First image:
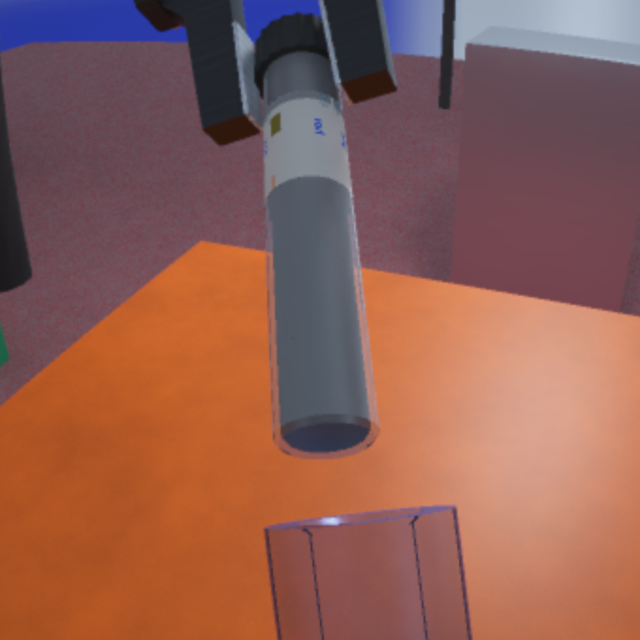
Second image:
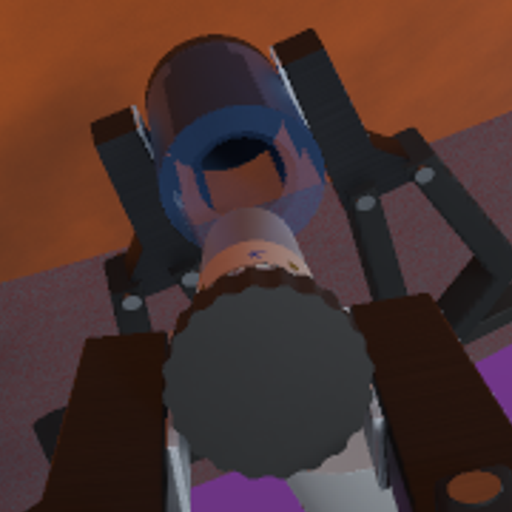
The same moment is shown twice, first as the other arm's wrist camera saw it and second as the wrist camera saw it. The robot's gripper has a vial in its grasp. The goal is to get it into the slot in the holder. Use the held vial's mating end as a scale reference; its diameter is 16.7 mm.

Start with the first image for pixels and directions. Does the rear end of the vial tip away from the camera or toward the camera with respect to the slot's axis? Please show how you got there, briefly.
If it were straight, the vial would be seen about 93° from end-on
It's seen about 112° from end-on
Its rear end leans 112 - 93 = 19° away from the camera, so its tip points toward the camera
So: Away
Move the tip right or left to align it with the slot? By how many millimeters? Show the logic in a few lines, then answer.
Tip at (326,442), slot at (360,517)
Gap along the axis ≈ 12.7 mm
Pushed straight in, it lands at (335,523)
Its miss has a component of 24.6 px left
Scale that way ≈ 6.27 px/mm
Offset = 24.6 / 6.27 = 3.9 mm
So: Right, 3.9 mm
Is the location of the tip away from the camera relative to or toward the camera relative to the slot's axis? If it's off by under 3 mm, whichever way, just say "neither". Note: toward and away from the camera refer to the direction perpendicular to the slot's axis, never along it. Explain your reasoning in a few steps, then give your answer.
The first image: tip at (326,442), slot at (360,517)
The second image: tip at (249,251), slot at (243,182)
Let g be the gap along the axis, d the offset away from the first image's camera, and s the offset to the right in the first image
s ≈ -3.9 mm
In the first image it looks 12.3 mm out along the axis: 1.0 g + 0.06 d = 12.3
In the second image it looks 12.5 mm out along the axis: 0.41 g - 0.91 d - 0.1 s = 12.5
Solving: g = 12.8 mm, d = -7.6 mm
So: Toward
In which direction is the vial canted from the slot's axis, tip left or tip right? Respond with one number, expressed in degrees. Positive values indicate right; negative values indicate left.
-1
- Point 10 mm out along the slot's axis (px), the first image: (353,458)
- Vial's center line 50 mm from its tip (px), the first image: (308,197)
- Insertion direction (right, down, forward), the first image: [0.12, 0.97, -0.23]
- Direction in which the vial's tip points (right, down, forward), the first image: [0.11, 0.84, -0.54]
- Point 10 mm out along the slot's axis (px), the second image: (250,203)
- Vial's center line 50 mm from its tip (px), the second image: (256,300)
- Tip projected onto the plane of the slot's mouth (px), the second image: (240,222)
